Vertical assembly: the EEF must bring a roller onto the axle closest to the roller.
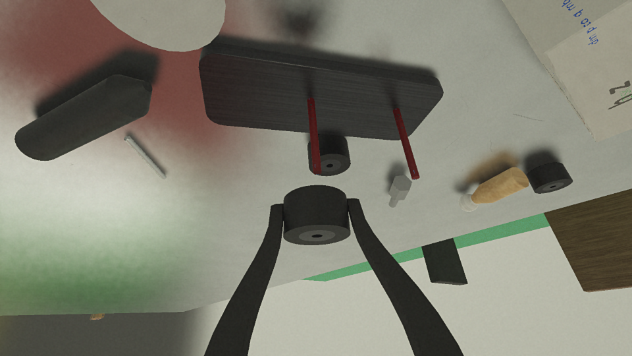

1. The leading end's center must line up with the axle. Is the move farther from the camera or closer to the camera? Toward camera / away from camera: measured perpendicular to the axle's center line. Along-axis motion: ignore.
closer
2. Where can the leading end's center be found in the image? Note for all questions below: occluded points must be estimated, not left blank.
(315, 198)
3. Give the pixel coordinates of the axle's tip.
(317, 172)
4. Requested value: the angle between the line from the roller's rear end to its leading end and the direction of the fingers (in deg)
29.3
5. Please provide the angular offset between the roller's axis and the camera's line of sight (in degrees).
65.3
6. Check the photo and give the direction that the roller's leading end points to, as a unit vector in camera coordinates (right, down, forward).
[-0.05, -0.87, 0.49]
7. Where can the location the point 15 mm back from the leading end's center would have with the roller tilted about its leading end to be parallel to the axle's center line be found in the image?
(317, 225)
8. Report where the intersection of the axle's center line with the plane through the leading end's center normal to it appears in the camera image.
(319, 192)
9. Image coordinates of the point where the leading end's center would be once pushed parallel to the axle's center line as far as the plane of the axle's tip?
(313, 179)
